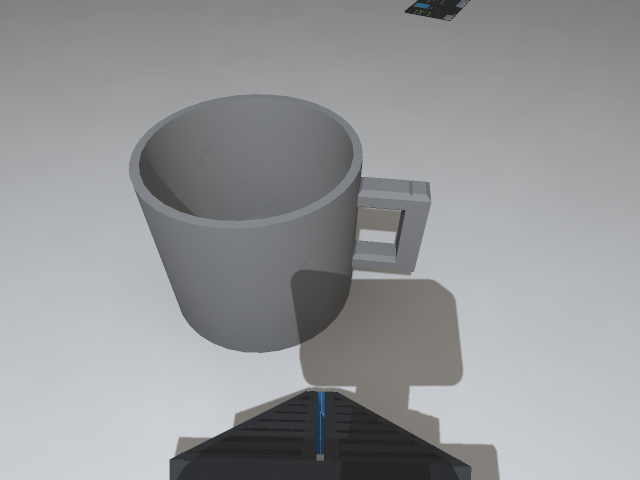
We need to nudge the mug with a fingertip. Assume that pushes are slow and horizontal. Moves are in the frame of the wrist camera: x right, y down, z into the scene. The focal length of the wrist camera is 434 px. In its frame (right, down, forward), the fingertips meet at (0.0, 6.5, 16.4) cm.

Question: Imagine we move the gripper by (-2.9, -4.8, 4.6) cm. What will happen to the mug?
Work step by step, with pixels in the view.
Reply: The push goes from (321, 410) to (261, 274).
In the view, it goes mostly up.
The center of mass is at (271, 233). Projected to the push's height, it's at (275, 267).
The push's line passes left of the center of mass.
Pushing up, left of the center of mass, turns it clockwise.
Answer: It slides, and turns clockwise by about 20° (seen from above).

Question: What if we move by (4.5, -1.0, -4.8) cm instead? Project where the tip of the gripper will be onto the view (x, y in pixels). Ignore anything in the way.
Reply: (491, 444)

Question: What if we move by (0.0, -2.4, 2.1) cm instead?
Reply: (320, 335)

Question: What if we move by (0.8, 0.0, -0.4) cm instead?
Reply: (343, 415)

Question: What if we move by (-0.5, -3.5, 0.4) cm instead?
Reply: (308, 317)

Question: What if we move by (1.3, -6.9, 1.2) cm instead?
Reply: (353, 230)
